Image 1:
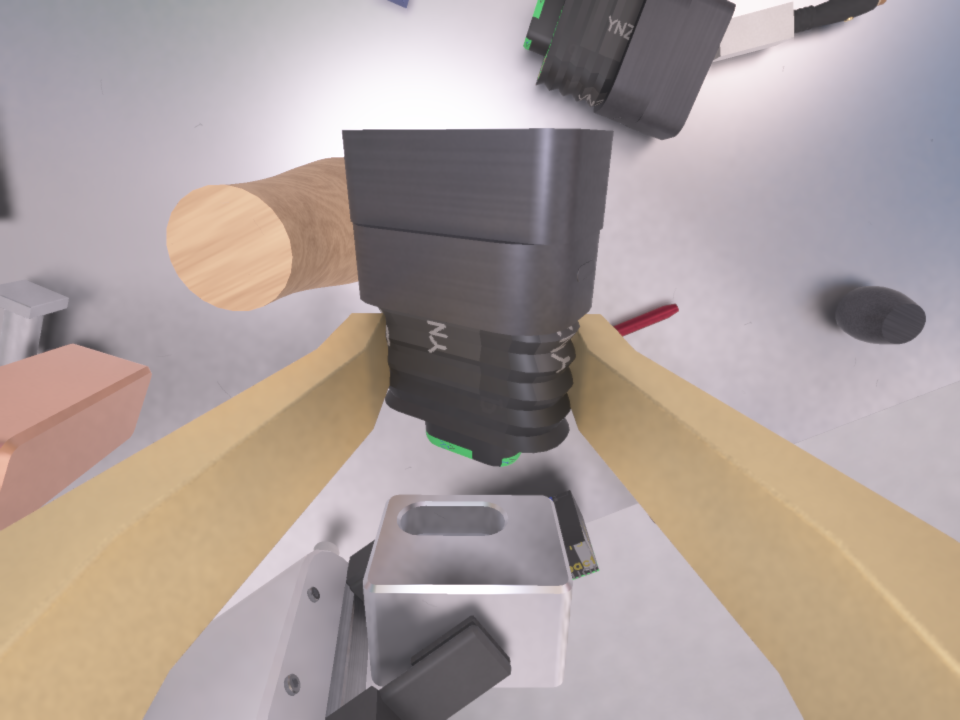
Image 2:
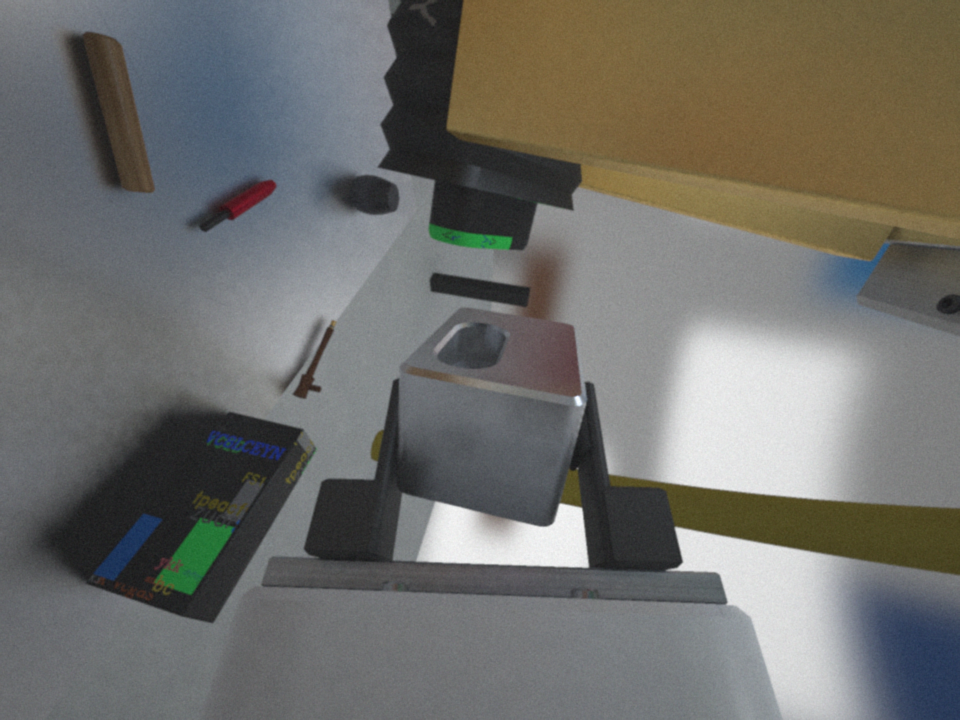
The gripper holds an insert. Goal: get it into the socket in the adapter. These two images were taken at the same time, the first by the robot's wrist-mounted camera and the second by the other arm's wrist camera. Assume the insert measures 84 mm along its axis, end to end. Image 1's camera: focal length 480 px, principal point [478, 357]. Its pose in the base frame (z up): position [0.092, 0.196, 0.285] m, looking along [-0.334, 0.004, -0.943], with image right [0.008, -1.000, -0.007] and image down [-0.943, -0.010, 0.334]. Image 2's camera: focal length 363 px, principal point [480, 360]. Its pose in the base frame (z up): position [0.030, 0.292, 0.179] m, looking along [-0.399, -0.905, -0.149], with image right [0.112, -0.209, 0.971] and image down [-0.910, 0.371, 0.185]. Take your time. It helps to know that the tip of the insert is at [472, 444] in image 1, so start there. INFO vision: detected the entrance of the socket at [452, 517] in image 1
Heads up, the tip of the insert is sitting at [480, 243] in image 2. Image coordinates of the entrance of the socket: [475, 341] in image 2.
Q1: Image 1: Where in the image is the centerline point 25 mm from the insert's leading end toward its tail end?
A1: [472, 368]
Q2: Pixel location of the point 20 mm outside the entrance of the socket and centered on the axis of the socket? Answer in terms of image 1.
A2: [452, 460]
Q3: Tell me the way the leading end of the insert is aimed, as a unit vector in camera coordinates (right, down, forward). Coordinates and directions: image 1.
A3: [-0.01, 0.91, 0.41]
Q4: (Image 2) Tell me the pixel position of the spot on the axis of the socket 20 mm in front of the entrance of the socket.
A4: [483, 264]
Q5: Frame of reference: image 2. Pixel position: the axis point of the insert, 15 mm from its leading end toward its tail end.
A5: [493, 177]
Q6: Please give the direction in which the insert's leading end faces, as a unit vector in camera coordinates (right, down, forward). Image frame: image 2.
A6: [-0.19, 0.89, 0.41]
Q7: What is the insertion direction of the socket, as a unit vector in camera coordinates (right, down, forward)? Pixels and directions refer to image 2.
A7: [-0.11, 0.91, 0.40]
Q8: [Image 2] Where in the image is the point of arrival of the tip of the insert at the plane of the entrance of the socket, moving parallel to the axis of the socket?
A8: [471, 333]
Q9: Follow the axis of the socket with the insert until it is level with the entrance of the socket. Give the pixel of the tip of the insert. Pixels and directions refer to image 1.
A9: [472, 512]
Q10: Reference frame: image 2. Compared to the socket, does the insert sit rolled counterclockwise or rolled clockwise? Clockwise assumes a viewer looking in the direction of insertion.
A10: clockwise
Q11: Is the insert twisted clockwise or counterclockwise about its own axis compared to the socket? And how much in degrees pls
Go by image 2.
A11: clockwise, 31 degrees
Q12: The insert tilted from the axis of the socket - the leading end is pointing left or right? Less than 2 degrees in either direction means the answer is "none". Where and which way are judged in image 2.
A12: left
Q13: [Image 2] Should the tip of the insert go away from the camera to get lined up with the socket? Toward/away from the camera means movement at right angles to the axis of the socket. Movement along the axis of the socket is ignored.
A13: no
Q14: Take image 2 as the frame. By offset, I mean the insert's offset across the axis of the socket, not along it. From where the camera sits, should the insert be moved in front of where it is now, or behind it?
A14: in front
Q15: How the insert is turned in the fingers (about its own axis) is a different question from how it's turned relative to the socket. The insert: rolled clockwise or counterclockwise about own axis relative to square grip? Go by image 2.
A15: clockwise
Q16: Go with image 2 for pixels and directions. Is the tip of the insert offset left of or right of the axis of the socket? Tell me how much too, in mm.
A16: left, 1 mm
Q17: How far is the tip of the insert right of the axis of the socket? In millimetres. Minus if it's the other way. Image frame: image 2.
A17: -1
